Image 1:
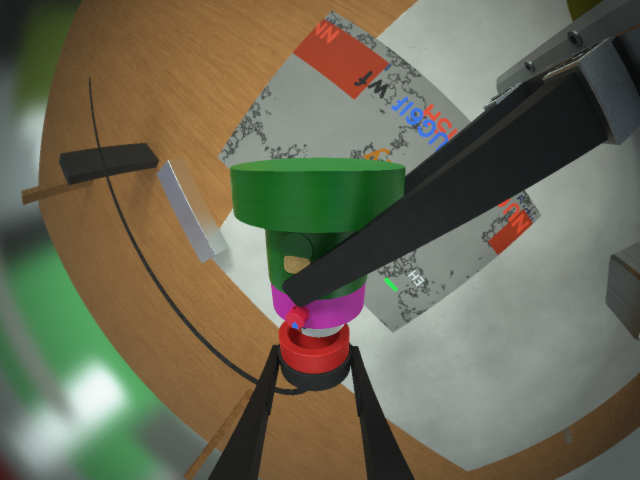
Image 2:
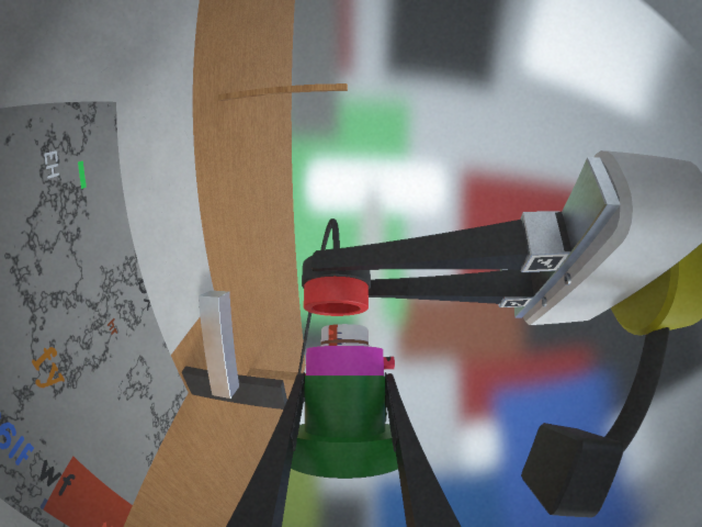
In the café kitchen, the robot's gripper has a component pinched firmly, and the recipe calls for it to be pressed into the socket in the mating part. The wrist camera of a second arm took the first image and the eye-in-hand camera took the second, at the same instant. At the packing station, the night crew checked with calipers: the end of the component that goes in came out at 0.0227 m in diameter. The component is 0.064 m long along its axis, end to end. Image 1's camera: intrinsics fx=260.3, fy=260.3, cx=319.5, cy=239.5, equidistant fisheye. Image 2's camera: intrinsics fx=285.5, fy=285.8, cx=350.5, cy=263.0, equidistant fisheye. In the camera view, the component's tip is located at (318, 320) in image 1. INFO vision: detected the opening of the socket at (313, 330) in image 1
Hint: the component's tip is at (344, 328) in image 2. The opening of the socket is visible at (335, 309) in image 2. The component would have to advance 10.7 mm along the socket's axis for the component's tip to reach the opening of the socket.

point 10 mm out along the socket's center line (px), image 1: (313, 313)
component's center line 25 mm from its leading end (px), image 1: (318, 267)
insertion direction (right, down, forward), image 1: [0.02, 0.93, 0.36]
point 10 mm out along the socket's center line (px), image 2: (335, 328)
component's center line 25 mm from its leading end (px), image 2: (344, 380)
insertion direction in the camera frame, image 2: [-0.01, -0.92, 0.39]
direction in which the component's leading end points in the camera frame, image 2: [0.00, -0.91, 0.41]
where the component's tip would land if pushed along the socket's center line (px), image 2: (344, 307)
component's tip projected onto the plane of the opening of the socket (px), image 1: (319, 338)

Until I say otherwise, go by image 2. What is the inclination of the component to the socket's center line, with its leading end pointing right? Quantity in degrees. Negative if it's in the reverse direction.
0

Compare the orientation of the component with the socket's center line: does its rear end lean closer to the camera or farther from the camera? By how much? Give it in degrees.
1 degree closer

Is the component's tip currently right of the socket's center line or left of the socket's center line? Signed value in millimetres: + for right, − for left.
+4.4

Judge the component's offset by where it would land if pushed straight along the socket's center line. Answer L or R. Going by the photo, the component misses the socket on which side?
R

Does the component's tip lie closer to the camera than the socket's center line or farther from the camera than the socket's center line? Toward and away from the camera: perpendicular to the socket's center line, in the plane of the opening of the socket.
closer

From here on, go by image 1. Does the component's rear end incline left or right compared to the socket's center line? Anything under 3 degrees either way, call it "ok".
ok

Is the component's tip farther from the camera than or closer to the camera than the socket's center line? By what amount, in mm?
5.7 mm closer

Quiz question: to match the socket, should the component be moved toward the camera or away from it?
Away from it
